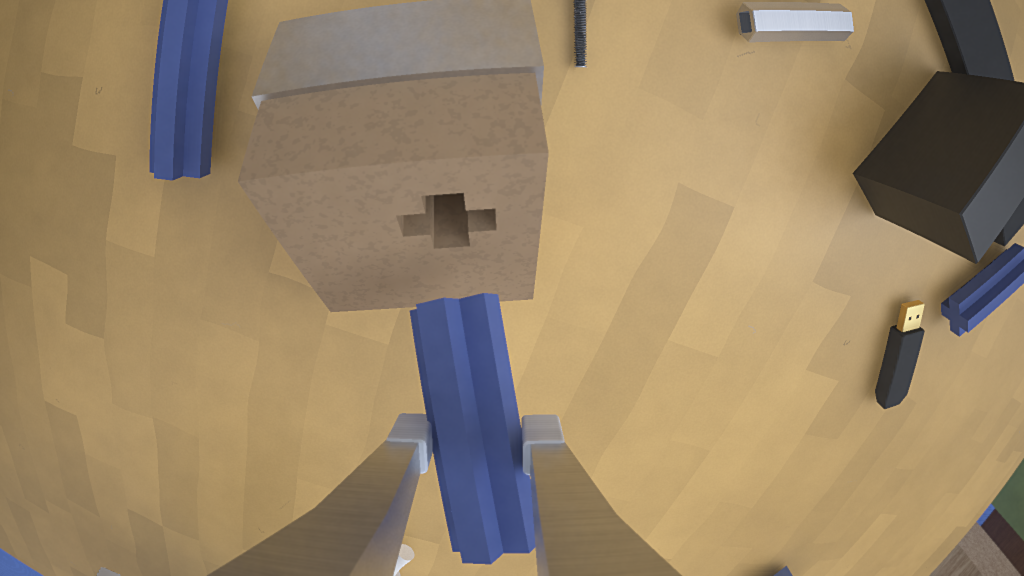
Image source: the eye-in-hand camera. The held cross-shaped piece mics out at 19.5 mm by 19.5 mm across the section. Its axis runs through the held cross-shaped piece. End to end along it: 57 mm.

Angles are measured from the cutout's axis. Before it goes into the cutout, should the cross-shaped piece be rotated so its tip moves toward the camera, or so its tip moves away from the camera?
It should be rotated so its tip moves away from the camera.
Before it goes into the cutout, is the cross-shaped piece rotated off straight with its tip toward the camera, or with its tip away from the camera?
It's rotated with its tip toward the camera.
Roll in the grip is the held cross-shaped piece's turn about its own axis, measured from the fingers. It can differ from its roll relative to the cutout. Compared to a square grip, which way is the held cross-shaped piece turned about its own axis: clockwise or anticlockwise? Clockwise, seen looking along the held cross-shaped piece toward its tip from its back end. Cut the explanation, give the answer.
anticlockwise
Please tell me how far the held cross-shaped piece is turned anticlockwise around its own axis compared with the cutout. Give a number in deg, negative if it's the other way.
+27
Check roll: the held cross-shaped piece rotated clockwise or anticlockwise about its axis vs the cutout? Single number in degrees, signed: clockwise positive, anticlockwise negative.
-27
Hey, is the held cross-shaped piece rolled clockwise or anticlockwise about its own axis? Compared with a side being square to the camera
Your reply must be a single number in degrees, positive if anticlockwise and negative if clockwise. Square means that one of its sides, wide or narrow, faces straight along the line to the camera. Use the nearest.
+30
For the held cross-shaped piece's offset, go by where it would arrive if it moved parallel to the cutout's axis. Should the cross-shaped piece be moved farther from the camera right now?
No
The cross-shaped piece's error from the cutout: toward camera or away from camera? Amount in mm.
Away from camera, 13 mm.
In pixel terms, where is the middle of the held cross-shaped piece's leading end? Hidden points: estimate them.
x=453, y=302
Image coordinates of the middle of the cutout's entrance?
x=447, y=222
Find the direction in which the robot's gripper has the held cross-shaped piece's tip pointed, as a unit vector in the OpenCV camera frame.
[-0.17, -0.97, 0.14]
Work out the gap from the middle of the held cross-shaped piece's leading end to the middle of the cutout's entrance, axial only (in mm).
13 mm
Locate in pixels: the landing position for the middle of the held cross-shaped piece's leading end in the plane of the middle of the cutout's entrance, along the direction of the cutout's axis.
x=451, y=253
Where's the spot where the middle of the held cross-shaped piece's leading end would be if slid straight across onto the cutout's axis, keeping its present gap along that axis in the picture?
x=448, y=275
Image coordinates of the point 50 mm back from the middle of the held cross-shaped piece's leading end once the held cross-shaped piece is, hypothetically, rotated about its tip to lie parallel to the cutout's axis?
x=464, y=531
